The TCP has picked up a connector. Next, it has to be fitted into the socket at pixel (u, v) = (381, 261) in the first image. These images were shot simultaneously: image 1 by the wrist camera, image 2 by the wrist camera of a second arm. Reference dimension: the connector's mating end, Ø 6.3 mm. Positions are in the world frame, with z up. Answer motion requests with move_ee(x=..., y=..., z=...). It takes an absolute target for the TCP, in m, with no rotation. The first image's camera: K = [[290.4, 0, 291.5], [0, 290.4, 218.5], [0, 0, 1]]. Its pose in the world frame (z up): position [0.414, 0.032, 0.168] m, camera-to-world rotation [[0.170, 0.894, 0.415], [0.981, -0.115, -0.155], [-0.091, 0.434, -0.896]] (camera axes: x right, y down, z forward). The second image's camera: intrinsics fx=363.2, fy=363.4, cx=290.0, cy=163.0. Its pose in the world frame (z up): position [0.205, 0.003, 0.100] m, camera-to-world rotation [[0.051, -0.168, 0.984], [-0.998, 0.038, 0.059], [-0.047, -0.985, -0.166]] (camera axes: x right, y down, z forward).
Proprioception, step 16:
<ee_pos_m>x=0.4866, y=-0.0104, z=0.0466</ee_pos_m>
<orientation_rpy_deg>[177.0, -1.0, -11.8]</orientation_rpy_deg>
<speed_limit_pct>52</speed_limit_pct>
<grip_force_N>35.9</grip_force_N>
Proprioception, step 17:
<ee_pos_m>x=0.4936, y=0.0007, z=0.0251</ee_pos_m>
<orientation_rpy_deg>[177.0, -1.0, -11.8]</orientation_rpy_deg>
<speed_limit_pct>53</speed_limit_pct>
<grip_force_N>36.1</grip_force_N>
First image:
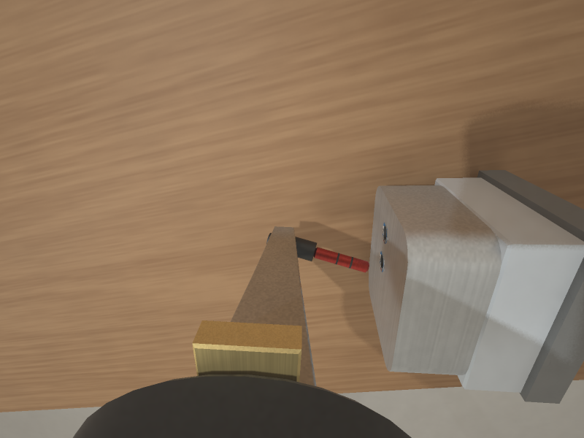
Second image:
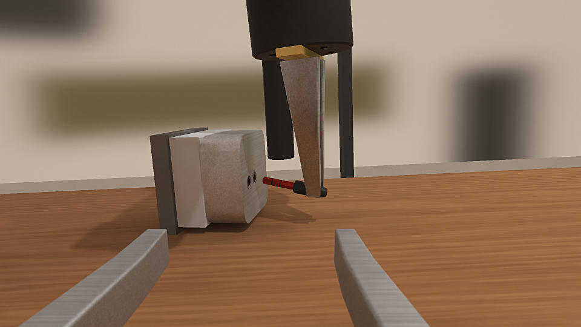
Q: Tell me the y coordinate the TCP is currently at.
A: 0.0007 m
